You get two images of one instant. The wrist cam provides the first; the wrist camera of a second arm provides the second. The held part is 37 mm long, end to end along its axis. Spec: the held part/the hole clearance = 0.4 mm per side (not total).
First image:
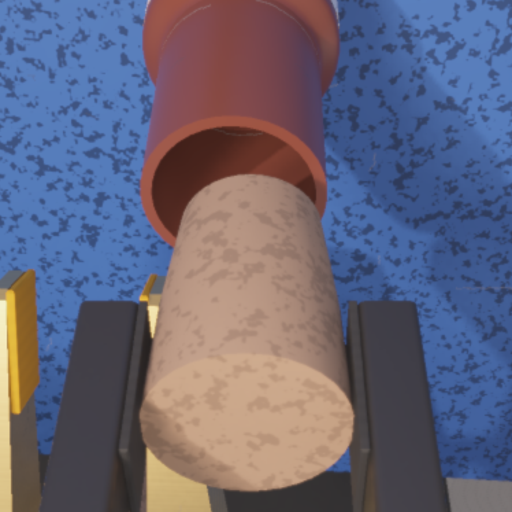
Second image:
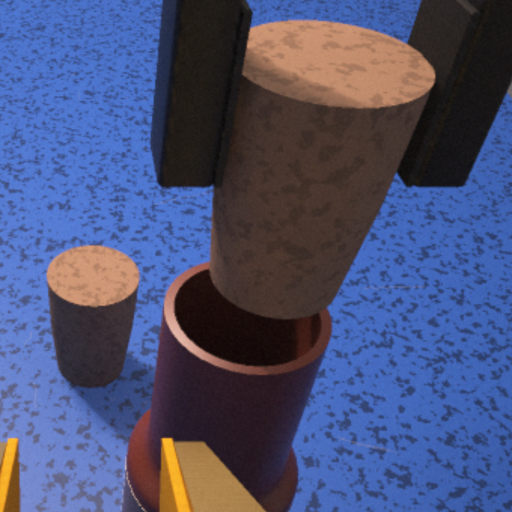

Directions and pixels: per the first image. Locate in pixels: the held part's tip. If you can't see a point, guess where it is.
[251, 232]

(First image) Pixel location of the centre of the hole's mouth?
[233, 196]

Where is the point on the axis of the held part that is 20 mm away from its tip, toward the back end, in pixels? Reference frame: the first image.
[249, 327]

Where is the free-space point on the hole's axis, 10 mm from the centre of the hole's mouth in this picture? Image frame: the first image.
[231, 237]

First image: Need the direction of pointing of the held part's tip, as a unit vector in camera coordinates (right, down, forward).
[0.00, -0.71, 0.70]

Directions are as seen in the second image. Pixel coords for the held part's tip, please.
[272, 274]

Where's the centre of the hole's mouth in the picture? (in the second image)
[246, 312]

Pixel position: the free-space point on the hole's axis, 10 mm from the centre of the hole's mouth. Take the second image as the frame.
[257, 268]

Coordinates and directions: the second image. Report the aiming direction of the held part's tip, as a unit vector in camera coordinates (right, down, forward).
[-0.02, 0.73, 0.68]

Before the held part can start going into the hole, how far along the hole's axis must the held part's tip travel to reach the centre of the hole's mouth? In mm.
8.6 mm

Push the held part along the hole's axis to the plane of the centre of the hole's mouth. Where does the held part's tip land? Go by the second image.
[263, 312]

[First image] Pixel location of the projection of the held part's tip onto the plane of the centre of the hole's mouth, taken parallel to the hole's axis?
[252, 196]

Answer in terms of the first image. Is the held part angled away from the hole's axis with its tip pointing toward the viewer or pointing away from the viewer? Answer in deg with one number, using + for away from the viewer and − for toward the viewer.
0
